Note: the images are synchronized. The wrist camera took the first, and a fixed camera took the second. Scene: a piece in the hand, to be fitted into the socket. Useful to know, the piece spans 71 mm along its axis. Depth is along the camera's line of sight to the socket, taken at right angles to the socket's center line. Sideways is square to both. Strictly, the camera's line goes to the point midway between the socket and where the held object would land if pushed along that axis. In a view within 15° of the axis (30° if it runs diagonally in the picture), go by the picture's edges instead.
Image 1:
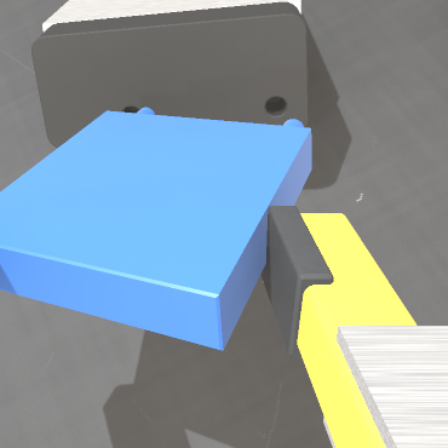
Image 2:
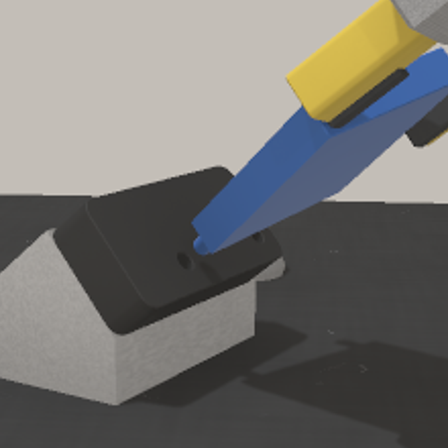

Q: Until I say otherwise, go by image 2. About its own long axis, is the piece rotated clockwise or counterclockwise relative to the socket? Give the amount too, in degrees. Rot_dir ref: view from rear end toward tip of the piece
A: 1° clockwise
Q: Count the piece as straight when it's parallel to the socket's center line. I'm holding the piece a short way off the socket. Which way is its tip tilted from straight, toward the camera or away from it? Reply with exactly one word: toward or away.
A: away
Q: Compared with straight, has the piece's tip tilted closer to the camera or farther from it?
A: Farther from the camera.
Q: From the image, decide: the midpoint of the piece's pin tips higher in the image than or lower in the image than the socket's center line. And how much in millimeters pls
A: 0.2 mm higher
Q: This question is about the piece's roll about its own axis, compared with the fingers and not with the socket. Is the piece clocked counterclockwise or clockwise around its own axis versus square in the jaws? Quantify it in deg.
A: 8° counterclockwise
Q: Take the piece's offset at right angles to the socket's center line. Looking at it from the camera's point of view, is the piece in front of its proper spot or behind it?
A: behind
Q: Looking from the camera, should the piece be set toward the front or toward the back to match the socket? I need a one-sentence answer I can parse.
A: It should be set toward the front.
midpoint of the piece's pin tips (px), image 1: (217,121)
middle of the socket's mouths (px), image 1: (202,111)
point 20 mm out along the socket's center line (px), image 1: (199,142)
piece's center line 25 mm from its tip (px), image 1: (179,163)
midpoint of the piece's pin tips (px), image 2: (250,224)
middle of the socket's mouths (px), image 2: (223,247)
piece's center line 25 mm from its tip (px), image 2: (294,182)
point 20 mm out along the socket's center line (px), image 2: (270,209)
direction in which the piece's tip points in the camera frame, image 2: [-0.44, 0.47, 0.77]
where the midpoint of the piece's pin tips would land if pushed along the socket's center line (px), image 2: (228,241)
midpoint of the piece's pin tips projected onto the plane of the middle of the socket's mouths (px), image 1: (217,107)
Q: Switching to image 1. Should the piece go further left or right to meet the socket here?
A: left
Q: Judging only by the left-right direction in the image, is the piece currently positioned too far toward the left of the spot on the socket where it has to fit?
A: No
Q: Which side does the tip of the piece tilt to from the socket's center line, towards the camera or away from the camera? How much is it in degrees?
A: 3° towards
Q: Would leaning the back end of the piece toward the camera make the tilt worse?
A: No
